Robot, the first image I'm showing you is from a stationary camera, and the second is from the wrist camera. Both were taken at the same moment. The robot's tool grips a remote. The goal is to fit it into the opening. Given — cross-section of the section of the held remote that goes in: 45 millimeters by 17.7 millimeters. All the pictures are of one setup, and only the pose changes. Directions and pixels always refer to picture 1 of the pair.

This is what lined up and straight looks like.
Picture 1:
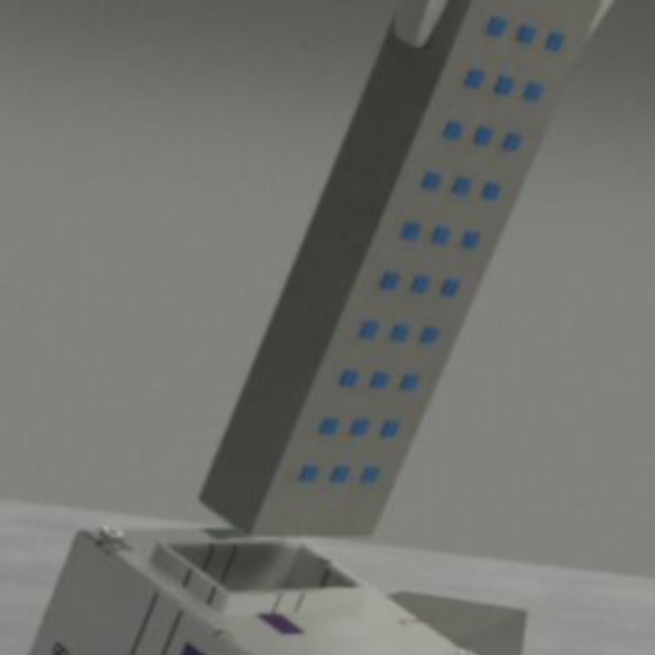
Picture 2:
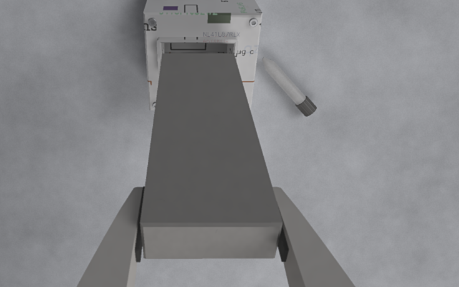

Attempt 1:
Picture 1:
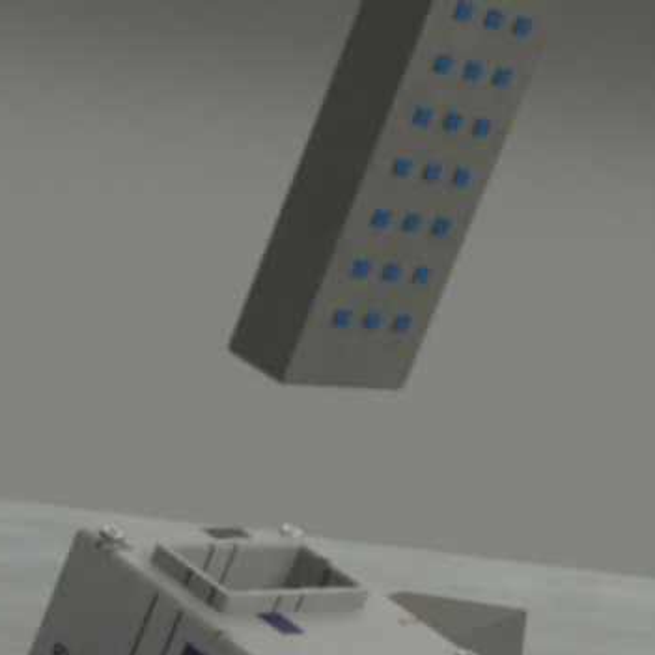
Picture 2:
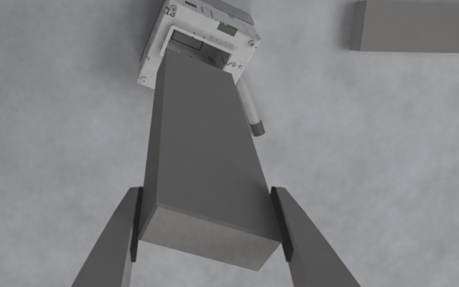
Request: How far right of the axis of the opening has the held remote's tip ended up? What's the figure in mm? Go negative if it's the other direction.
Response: -7
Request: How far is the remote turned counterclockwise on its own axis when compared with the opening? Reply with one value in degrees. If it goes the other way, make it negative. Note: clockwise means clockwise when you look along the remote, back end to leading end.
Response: 1
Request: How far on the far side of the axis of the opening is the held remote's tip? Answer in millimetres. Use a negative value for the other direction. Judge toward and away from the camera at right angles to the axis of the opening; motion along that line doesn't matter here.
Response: -3
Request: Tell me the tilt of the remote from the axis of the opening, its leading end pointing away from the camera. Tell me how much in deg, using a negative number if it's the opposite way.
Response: -1
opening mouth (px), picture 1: (266, 566)
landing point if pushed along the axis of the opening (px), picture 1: (238, 558)
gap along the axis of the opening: 49 mm

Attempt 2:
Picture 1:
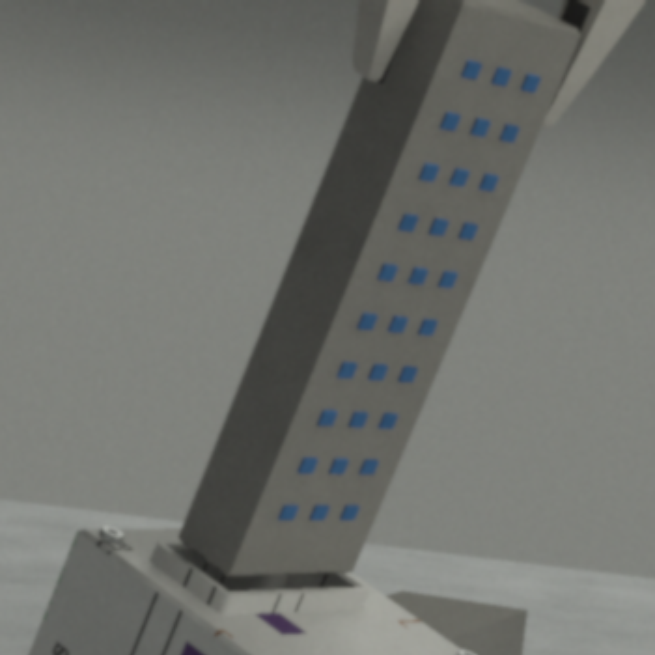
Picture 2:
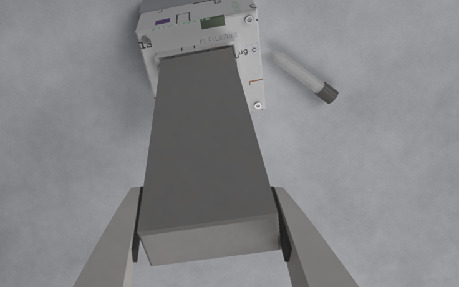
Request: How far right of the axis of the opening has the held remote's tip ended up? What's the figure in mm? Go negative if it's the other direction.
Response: -1
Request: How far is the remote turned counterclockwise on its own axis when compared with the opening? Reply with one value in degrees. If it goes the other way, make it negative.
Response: 0
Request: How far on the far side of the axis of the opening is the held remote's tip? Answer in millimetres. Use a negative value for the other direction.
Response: 1
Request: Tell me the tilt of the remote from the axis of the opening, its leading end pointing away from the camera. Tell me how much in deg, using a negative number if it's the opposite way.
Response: 0
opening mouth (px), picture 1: (266, 566)
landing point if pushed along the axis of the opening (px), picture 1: (263, 563)
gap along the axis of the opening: 1 mm
